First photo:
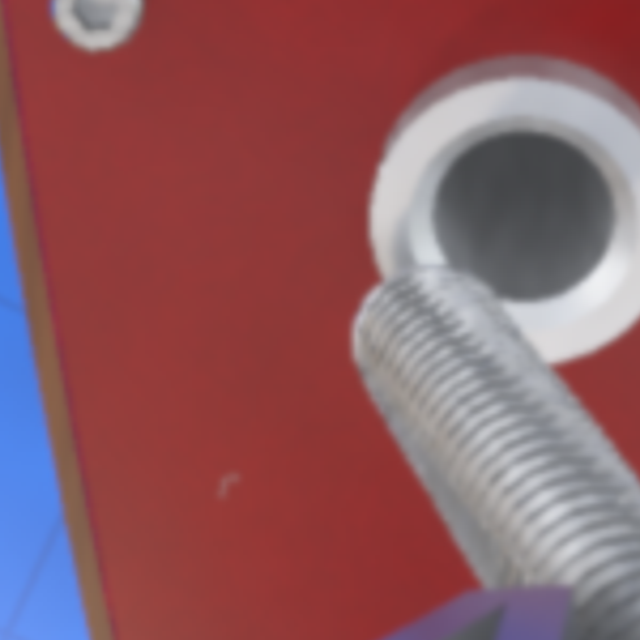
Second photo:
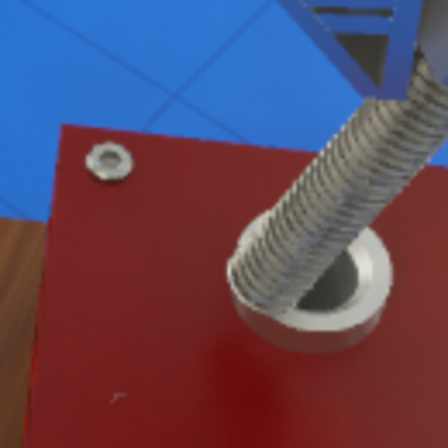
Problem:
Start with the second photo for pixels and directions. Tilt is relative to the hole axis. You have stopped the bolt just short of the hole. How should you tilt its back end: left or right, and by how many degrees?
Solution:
Left, 17°

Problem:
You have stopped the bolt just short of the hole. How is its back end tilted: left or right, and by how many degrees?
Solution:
Right, 17°

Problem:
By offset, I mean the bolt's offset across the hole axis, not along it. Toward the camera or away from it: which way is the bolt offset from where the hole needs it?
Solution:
Toward

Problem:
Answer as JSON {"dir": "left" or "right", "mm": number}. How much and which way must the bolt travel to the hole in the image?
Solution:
{"dir": "right", "mm": 4.5}

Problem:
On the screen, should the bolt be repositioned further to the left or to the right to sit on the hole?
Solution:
It should be repositioned further to the right.
